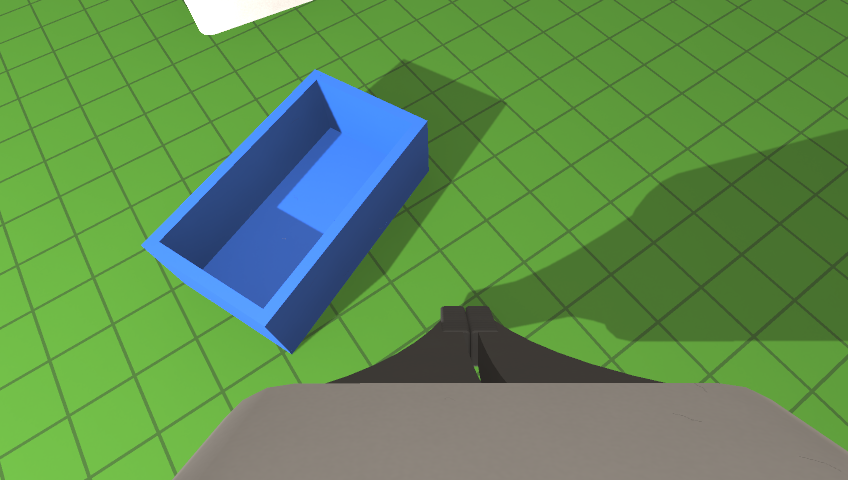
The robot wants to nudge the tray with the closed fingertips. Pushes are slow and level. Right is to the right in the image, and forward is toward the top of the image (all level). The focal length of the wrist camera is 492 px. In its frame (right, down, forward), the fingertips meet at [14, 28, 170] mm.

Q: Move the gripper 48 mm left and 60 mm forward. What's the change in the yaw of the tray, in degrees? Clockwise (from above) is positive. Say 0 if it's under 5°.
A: -22

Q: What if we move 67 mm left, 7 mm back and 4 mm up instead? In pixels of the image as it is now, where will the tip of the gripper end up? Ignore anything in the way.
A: [267, 339]

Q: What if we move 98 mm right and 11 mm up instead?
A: [771, 307]
